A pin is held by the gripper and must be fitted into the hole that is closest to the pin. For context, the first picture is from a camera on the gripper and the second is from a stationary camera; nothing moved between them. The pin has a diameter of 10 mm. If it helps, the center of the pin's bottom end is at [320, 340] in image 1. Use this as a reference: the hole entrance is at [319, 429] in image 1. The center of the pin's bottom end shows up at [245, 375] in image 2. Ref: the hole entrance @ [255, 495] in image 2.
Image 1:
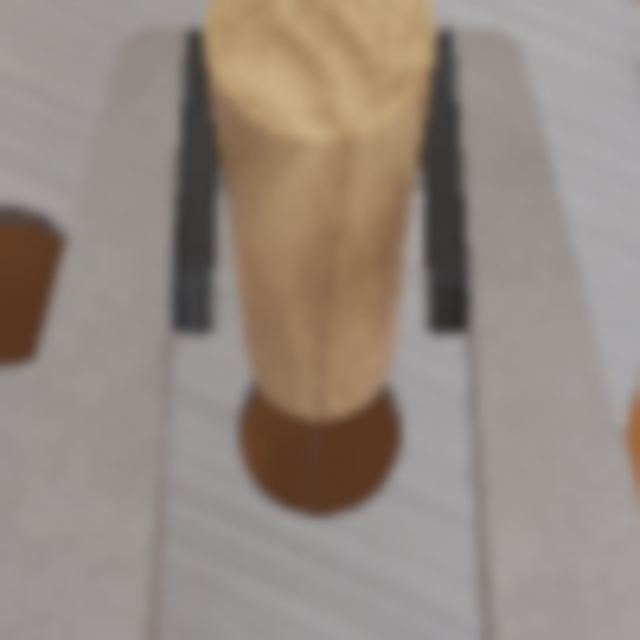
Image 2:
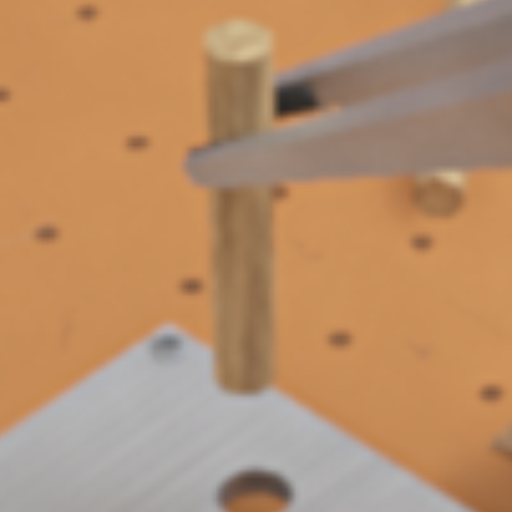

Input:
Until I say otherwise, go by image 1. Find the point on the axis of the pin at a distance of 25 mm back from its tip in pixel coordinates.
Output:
[320, 252]
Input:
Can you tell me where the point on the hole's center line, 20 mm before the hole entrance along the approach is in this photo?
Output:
[319, 378]
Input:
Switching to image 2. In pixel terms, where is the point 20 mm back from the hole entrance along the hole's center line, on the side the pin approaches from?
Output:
[253, 406]
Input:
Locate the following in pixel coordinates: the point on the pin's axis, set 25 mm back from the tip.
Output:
[242, 256]
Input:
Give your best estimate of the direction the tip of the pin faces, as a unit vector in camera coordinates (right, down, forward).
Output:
[-0.11, 0.79, 0.60]
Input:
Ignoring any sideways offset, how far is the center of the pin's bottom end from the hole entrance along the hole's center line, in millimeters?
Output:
26.4 mm
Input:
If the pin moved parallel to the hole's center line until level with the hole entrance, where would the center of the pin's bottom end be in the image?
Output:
[247, 493]
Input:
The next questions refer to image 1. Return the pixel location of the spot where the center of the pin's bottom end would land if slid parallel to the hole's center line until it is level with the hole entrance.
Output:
[320, 412]
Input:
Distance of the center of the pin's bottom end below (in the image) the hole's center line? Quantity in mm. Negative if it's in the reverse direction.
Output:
-1.2
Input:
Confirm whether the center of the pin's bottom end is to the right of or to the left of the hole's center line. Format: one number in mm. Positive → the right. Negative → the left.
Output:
0.0
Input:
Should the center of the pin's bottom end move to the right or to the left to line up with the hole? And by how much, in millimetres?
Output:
0.0 mm
